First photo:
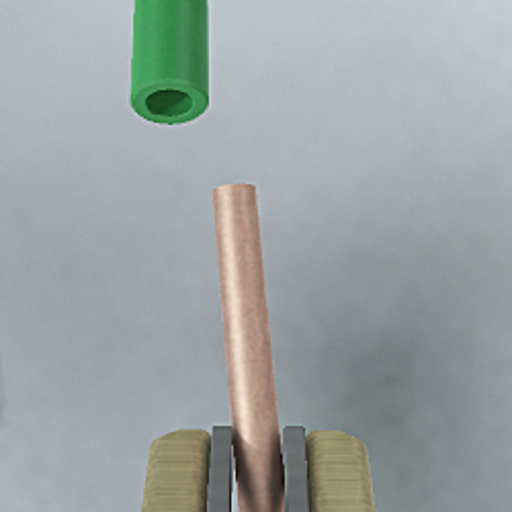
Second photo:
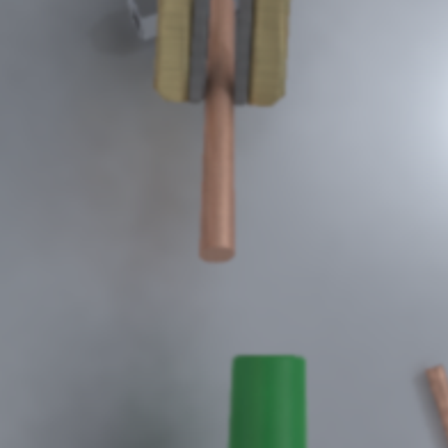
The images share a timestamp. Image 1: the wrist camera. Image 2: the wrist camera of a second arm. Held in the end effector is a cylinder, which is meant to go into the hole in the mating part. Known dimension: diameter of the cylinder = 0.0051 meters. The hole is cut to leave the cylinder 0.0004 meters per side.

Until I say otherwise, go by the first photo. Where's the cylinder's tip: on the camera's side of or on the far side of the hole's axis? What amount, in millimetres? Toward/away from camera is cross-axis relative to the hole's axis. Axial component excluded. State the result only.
camera's side, 0.5 mm
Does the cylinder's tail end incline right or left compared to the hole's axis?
right
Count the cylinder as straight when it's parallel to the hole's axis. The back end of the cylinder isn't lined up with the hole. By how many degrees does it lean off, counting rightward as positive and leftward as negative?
+4°
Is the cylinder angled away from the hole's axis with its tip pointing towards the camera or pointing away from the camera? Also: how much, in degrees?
towards, 16°
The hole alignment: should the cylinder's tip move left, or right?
left
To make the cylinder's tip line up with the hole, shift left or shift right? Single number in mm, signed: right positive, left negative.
-7.6
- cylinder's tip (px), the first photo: [233, 189]
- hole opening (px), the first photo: [169, 104]
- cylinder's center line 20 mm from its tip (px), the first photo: [250, 368]
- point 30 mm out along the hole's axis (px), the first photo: [165, 337]
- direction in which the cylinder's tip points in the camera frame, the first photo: [-0.09, -0.92, 0.38]
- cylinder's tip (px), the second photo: [216, 254]
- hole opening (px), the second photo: [269, 356]
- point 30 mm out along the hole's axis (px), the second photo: [273, 136]
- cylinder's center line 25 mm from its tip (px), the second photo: [219, 112]
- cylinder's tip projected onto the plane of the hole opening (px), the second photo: [210, 355]
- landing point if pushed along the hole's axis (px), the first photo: [231, 101]
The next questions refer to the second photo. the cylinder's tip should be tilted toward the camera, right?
no
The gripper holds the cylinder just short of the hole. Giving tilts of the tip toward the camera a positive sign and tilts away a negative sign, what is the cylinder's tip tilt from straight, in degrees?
+16°
